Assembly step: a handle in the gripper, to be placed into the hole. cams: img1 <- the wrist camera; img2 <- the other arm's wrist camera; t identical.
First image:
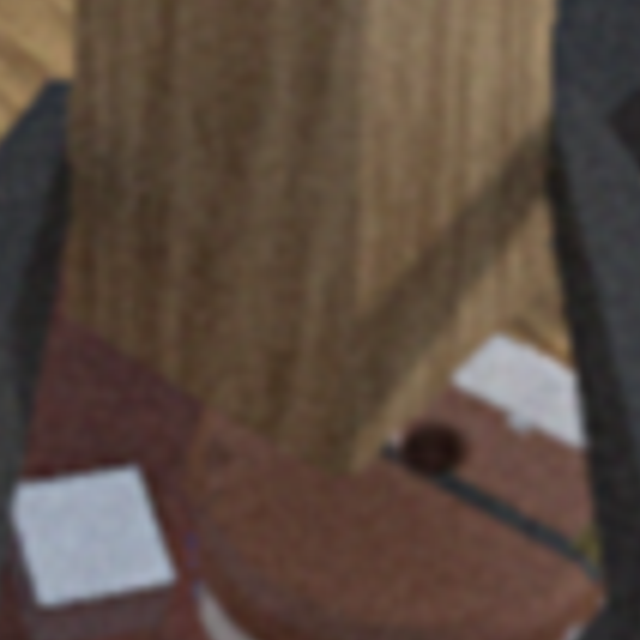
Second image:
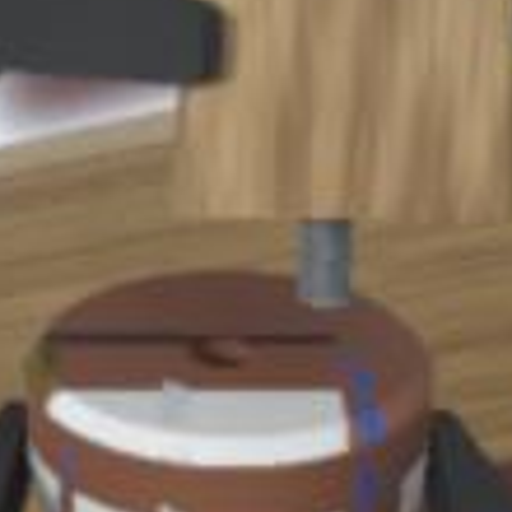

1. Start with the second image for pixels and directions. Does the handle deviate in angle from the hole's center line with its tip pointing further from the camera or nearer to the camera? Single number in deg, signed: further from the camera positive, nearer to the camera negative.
0
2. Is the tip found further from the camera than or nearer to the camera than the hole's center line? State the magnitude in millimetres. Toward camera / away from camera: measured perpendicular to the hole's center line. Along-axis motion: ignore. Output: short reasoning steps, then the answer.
The second image: tip at (324, 296), hole at (224, 350)
The first image: tip at (307, 405), hole at (431, 447)
Let g be the gap along the axis, d the offset away from the second image's camera, and s the offset to the right in the second image
s ≈ 10.3 mm
In the second image it looks 6.0 mm out along the axis: 0.9 g + 0.44 d - 0.02 s = 6.0
In the first image it looks 2.8 mm out along the axis: 0.68 g - 0.6 d + 0.42 s = 2.8
Solving: g = 3.6 mm, d = 6.7 mm
=> Further, 6.7 mm
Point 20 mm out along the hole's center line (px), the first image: (447, 295)
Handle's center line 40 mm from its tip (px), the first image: (314, 53)
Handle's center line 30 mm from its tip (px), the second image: (336, 16)
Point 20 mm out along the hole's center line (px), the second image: (227, 164)
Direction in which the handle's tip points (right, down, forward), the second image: [-0.01, 0.92, 0.39]
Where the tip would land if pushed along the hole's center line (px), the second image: (322, 326)
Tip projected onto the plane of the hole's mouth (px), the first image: (306, 430)
